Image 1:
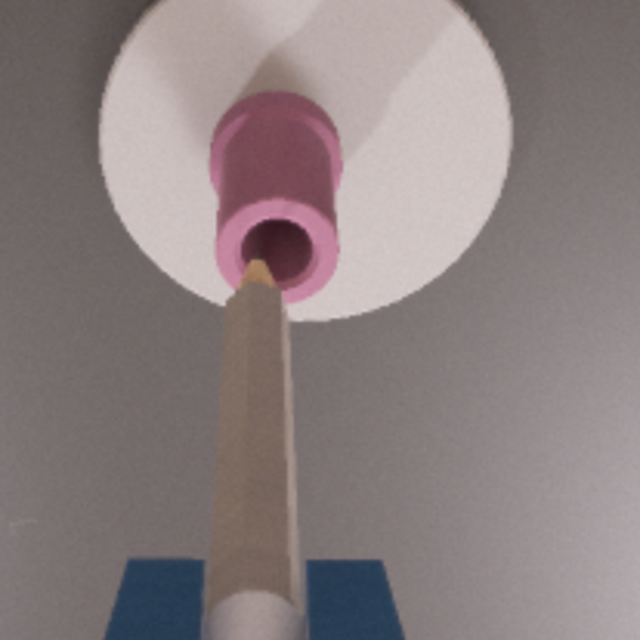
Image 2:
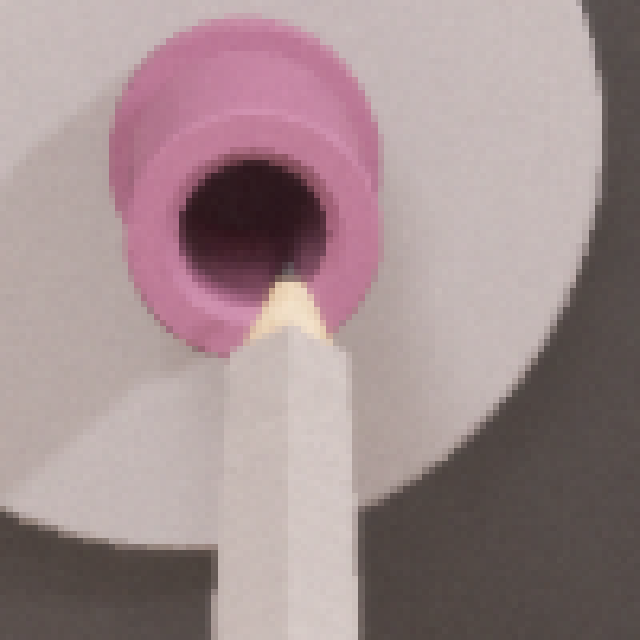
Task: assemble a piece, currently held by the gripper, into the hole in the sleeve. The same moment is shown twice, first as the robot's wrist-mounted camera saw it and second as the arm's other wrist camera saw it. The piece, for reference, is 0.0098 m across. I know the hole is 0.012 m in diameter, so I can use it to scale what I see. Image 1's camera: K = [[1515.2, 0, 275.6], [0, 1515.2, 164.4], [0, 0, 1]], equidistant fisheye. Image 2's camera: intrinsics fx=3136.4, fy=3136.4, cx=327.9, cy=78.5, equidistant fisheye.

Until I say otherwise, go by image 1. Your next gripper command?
Tilt the piece's tail end 8° away from the camera, pivoting on its leading end. Shift the piece 3 mm right and 1 mm away from the camera. Then push it straight in.
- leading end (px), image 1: (257, 255)
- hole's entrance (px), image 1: (277, 253)
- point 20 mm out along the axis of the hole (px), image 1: (278, 316)
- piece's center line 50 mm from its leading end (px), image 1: (256, 388)
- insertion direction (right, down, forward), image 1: [-0.01, -0.43, 0.90]
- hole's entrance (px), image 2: (253, 237)
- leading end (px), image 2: (289, 271)
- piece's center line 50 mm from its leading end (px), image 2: (286, 549)
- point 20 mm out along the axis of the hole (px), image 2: (259, 293)
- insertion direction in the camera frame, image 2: [-0.05, -0.15, 0.99]
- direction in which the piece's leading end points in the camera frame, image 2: [-0.01, -0.29, 0.96]
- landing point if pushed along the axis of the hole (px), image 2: (288, 263)
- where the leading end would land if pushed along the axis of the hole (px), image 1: (257, 245)
